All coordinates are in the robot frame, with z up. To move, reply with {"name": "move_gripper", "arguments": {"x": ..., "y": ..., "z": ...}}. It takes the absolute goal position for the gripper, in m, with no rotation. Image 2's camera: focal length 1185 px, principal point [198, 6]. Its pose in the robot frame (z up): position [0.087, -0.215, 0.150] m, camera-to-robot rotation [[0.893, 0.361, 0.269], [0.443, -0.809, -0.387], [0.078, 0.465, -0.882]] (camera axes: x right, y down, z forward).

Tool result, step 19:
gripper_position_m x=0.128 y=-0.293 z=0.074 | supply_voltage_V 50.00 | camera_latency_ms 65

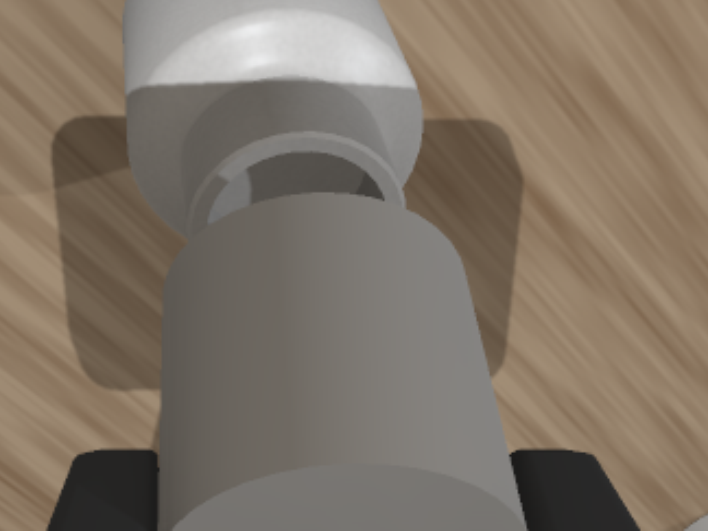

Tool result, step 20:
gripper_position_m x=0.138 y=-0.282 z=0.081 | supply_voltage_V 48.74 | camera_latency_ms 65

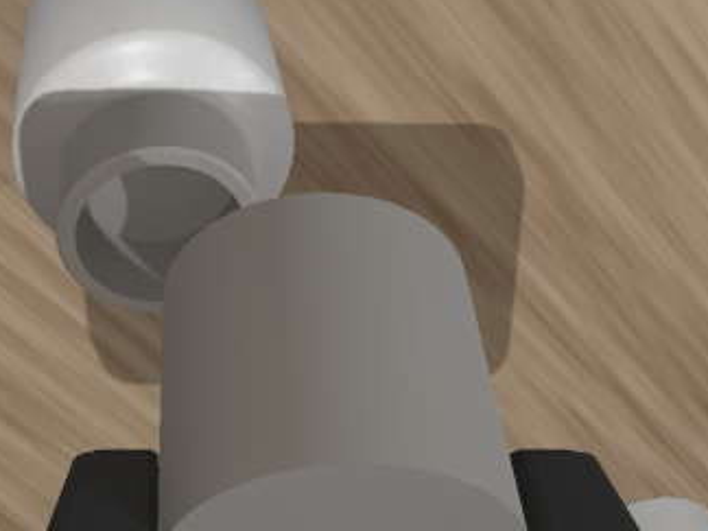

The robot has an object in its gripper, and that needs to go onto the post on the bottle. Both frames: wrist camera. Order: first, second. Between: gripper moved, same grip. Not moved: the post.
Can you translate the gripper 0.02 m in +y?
{"name": "move_gripper", "arguments": {"x": 0.138, "y": -0.262, "z": 0.081}}
